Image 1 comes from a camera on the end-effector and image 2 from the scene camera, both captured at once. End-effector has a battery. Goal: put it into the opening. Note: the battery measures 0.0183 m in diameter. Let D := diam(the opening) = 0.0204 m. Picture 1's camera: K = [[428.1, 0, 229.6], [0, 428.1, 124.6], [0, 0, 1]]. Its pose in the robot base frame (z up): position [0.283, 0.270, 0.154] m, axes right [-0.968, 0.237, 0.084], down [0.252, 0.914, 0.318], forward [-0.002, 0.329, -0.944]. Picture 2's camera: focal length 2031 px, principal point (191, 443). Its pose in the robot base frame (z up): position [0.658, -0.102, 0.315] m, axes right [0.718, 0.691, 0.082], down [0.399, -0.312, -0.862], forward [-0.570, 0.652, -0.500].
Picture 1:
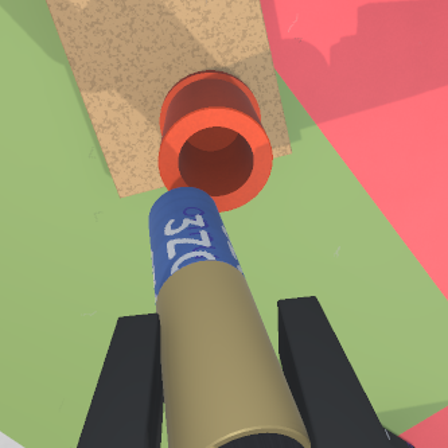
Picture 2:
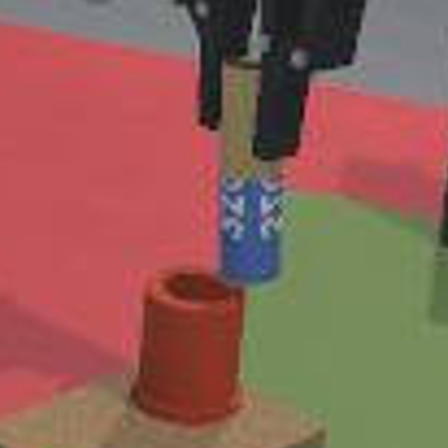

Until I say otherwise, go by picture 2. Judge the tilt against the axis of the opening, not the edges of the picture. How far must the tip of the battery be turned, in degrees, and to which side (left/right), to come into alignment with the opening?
5 degrees, left
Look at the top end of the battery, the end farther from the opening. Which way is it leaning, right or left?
Left
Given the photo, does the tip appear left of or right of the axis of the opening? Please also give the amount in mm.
Right, 15.8 mm
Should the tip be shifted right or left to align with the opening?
Left
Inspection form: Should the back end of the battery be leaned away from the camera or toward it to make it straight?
The back end should be leaned 6° toward the camera.
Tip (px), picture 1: (183, 217)
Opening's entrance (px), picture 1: (216, 162)
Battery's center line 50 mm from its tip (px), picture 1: (222, 380)
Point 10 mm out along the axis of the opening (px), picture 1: (218, 178)
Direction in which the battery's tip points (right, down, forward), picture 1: [-0.22, -0.31, 0.93]
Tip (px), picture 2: (249, 275)
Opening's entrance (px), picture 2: (196, 287)
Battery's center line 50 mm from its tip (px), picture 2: (252, 112)
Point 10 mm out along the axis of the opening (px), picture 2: (198, 257)
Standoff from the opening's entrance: 5.9 mm
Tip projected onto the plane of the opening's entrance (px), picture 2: (247, 292)
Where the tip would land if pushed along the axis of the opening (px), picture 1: (183, 206)
